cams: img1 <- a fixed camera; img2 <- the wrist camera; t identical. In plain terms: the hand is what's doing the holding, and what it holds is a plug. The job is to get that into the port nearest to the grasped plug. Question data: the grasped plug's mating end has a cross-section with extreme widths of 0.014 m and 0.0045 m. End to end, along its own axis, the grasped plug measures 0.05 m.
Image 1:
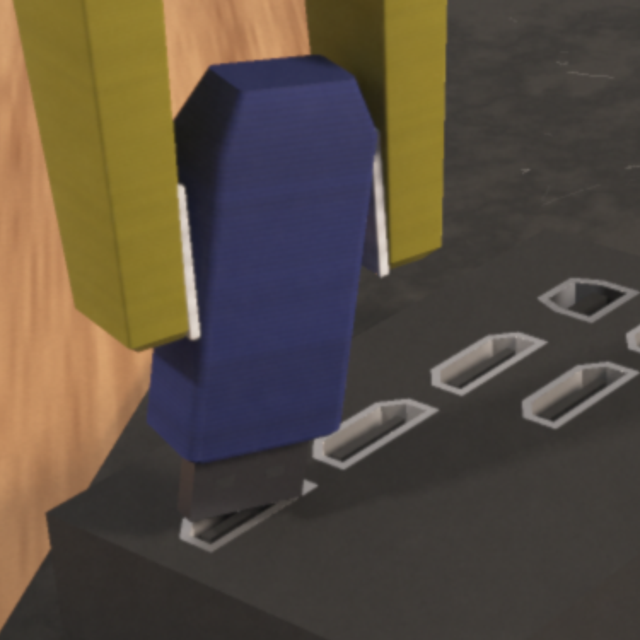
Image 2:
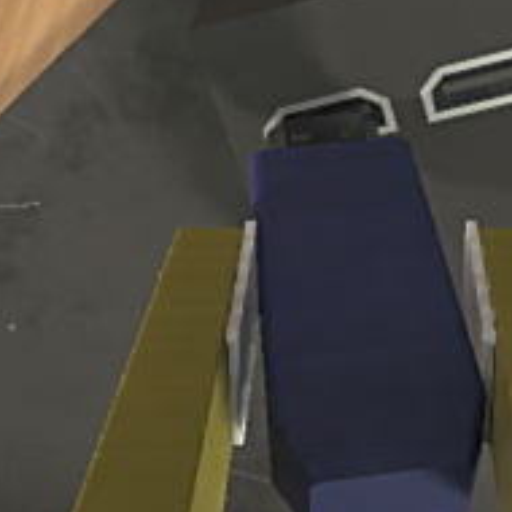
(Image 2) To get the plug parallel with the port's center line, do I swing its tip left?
no
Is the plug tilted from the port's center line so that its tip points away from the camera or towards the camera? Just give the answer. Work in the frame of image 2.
towards
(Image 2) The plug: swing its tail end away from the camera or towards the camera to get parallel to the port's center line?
towards
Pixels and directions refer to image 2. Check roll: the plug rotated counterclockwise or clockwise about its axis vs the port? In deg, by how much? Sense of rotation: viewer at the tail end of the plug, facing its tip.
clockwise, 16°
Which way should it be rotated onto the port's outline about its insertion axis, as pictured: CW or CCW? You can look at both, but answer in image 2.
CCW
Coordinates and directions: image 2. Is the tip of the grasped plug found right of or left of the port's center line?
left
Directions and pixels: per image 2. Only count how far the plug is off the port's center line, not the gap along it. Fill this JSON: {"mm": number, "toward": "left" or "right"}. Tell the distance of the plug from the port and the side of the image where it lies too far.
{"mm": 0.7, "toward": "left"}
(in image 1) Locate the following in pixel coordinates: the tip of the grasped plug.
(236, 500)
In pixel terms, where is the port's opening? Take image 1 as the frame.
(241, 508)
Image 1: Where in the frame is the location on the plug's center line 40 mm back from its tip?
(272, 161)
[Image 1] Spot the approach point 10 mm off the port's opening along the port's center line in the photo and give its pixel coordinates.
(233, 428)
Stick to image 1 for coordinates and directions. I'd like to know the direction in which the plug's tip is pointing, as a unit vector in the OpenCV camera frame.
[-0.15, 0.89, 0.44]
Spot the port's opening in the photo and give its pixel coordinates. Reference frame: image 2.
(327, 121)
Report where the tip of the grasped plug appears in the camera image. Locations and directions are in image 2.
(321, 129)
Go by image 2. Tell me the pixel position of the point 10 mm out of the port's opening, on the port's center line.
(325, 167)
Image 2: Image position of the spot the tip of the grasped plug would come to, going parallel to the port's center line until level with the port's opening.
(322, 123)
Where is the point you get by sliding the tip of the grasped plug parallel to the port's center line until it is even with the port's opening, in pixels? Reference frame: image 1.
(237, 511)
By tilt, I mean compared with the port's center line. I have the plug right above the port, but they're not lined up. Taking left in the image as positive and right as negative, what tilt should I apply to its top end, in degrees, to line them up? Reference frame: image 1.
10°
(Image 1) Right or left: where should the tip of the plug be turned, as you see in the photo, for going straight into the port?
right
